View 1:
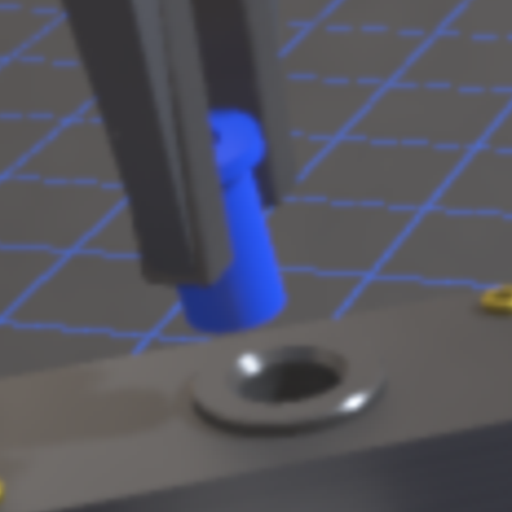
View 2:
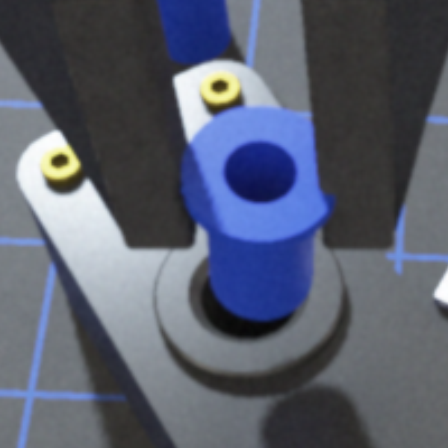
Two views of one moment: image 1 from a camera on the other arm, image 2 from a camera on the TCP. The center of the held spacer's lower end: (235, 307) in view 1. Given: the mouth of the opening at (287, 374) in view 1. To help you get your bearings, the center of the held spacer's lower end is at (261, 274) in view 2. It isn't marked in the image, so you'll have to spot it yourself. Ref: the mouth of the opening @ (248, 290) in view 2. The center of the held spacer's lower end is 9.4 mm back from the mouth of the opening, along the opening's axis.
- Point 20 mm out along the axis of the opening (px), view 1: (260, 210)
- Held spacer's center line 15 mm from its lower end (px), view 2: (260, 199)
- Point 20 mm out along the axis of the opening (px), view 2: (229, 186)
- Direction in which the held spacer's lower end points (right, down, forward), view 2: [-0.09, 0.36, 0.93]
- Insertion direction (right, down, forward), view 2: [0.00, 0.42, 0.91]
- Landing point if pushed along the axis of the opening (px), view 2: (269, 318)
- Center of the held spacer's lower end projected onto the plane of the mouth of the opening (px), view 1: (248, 382)
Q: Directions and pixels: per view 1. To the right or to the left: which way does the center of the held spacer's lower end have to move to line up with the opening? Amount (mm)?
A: Right, 4 mm
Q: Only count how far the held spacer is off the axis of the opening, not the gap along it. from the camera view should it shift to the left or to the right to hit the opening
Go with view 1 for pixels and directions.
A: to the right
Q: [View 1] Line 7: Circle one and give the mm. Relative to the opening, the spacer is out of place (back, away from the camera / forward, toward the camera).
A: Forward, toward the camera, 1 mm
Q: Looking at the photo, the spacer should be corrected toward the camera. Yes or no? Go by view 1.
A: No
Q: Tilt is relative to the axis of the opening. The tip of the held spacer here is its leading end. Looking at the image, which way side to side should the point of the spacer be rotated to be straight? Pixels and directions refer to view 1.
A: Left
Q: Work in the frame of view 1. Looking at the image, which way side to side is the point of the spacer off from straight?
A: Right
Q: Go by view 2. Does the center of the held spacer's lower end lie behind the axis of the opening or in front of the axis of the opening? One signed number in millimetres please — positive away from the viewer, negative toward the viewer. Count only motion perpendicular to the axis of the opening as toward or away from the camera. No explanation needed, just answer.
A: -4
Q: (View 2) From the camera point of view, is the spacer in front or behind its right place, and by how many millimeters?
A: In front, 4 mm
